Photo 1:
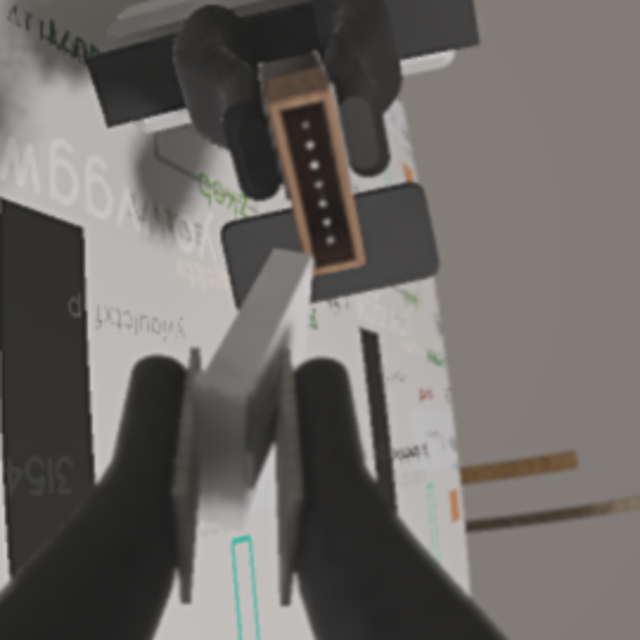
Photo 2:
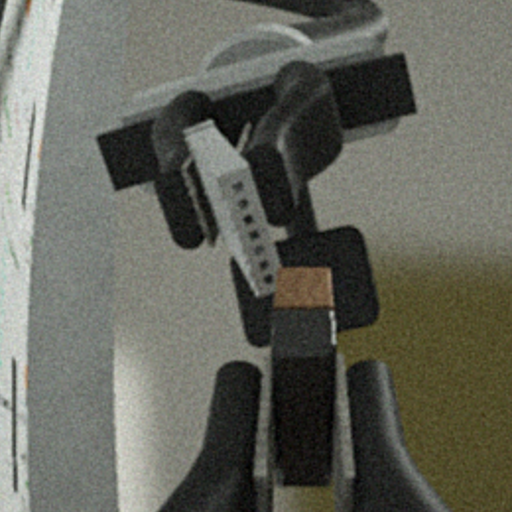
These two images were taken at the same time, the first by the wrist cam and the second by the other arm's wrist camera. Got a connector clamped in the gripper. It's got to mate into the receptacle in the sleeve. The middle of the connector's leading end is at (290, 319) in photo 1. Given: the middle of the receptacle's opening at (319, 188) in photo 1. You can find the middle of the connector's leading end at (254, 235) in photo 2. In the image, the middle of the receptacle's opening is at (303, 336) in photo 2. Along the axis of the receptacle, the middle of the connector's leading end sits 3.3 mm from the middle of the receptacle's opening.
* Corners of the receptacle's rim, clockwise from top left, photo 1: (278, 110), (324, 99), (356, 260), (314, 269)
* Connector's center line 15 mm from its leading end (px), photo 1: (258, 386)
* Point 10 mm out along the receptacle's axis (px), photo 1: (327, 219)
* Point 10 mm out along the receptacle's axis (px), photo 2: (303, 308)
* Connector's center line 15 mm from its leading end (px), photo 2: (232, 204)
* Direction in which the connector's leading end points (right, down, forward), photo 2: [0.33, 0.43, -0.84]
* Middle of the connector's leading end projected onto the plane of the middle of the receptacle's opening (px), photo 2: (252, 243)
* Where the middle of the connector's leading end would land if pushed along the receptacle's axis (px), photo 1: (288, 307)

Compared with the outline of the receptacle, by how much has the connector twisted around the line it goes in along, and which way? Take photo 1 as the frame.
Clockwise, 15°.

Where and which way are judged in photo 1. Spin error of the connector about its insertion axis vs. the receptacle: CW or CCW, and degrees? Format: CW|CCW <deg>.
CW 15

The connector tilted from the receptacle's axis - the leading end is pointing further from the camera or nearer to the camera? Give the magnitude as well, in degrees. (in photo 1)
2° nearer

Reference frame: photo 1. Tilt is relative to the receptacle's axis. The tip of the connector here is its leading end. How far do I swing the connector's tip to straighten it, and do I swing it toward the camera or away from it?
2°, away from the camera

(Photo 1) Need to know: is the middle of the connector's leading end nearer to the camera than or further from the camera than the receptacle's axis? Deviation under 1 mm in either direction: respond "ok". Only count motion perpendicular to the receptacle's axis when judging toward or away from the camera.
Further

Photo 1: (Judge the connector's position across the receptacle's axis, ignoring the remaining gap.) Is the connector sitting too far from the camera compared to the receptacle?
Yes

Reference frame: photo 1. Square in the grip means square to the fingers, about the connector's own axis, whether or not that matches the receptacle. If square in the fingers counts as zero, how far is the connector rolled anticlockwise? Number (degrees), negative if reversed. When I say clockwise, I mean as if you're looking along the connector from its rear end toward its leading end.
0

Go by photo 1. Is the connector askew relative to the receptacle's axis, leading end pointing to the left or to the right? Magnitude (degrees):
19° right

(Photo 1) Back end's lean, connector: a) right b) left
b
